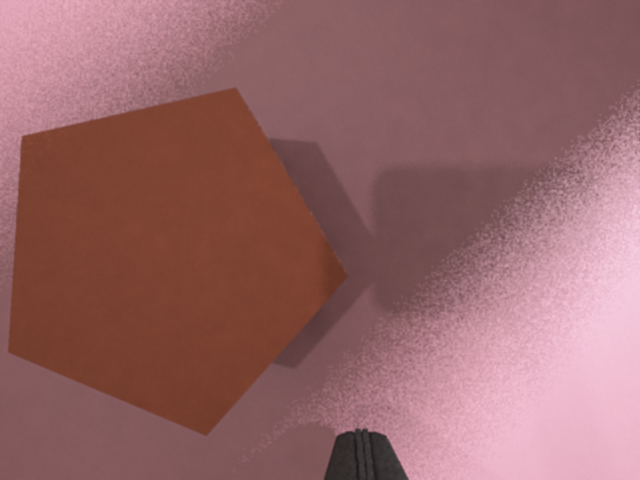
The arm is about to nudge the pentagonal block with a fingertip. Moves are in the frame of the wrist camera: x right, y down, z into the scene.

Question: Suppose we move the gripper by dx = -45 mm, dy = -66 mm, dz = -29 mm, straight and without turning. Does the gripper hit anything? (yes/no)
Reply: yes

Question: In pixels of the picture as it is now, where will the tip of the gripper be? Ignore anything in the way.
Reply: (109, 137)

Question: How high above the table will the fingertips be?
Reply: 42 mm

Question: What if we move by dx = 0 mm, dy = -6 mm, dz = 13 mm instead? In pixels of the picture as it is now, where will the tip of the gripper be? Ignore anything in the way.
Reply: (355, 399)

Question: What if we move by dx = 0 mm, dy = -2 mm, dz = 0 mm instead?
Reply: (360, 435)
